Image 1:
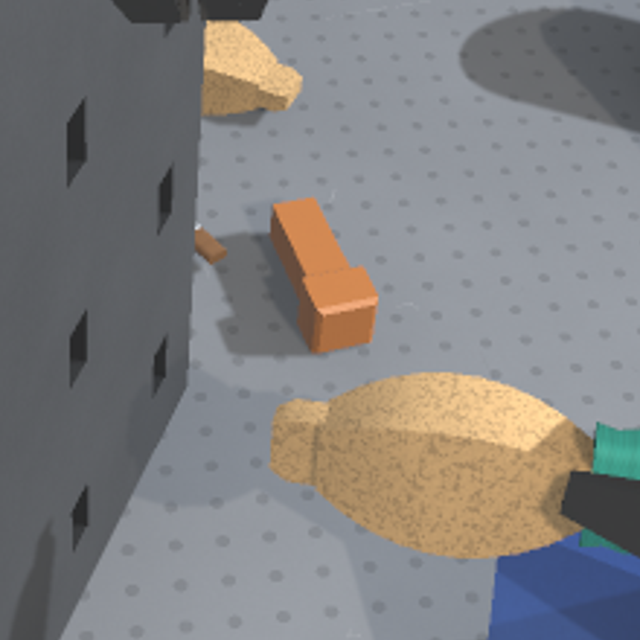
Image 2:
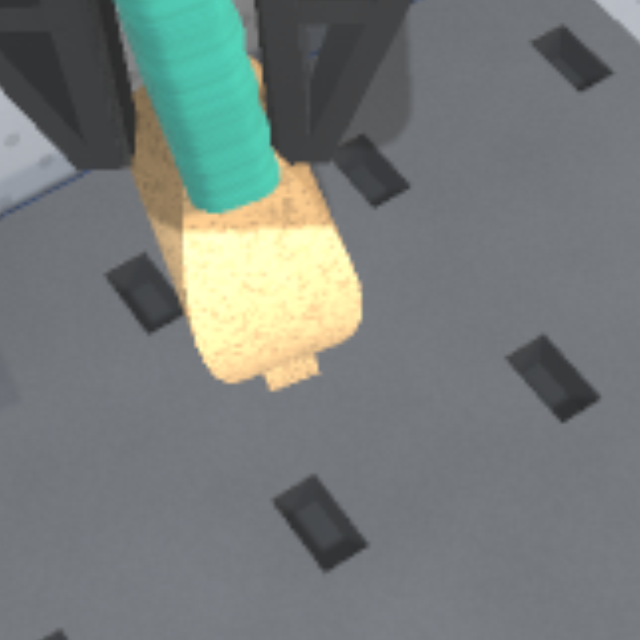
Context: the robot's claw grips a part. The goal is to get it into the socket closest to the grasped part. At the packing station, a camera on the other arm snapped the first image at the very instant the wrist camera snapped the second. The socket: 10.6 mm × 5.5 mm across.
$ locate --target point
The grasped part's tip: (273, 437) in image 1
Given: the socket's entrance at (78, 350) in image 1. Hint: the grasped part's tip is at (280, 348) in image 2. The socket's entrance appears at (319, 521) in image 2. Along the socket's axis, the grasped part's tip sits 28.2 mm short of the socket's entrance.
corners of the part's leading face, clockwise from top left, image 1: (277, 405), (274, 452), (269, 468), (272, 421)
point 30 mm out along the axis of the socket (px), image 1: (290, 413)
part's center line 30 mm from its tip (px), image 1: (497, 471)
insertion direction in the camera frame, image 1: [-0.95, -0.26, 0.16]
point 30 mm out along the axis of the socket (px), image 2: (305, 378)
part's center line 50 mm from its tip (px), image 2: (187, 52)
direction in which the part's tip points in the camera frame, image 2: [0.09, 0.46, 0.88]
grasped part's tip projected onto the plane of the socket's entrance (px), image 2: (296, 485)
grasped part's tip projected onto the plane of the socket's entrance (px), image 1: (77, 378)
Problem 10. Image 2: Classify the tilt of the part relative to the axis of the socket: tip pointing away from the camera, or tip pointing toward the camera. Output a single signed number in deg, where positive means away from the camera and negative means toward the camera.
+7
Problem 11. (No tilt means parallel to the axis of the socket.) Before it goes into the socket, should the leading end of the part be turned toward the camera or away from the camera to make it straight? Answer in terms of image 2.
toward
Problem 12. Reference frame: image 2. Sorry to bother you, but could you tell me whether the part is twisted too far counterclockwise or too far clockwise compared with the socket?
Clockwise
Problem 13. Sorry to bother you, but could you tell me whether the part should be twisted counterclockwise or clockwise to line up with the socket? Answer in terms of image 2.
Counterclockwise
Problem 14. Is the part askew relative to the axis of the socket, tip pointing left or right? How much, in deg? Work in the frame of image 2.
right, 5°
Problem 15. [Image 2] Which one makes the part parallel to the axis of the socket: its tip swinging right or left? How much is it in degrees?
left, 5°
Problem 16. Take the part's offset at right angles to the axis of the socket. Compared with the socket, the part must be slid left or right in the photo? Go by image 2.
Right
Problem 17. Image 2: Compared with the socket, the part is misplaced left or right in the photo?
Left
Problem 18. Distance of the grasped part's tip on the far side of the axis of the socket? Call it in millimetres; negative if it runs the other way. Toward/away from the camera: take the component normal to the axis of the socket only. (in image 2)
+5
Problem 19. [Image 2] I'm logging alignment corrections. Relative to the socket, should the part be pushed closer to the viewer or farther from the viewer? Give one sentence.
It should be pushed closer to the viewer.
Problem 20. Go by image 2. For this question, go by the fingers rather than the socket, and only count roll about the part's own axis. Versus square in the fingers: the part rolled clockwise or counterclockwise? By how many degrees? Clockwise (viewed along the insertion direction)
counterclockwise, 20°
